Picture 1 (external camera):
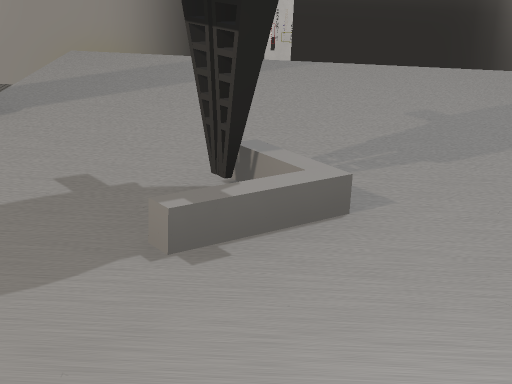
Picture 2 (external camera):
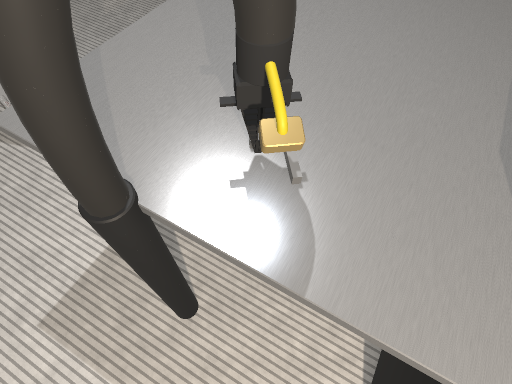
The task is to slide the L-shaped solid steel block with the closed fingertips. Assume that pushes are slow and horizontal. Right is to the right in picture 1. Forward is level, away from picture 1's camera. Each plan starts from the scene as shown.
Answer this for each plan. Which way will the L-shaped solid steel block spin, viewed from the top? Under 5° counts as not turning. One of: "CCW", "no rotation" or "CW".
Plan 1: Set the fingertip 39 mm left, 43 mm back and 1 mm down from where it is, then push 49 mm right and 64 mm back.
CCW
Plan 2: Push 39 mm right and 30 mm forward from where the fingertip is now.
CW
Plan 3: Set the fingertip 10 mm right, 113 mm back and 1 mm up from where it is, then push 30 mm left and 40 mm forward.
CW
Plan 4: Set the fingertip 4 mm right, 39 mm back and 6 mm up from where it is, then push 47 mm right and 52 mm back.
CCW
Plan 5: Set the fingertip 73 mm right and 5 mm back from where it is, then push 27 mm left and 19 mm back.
no rotation
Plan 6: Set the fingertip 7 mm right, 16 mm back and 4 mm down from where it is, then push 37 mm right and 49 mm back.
no rotation
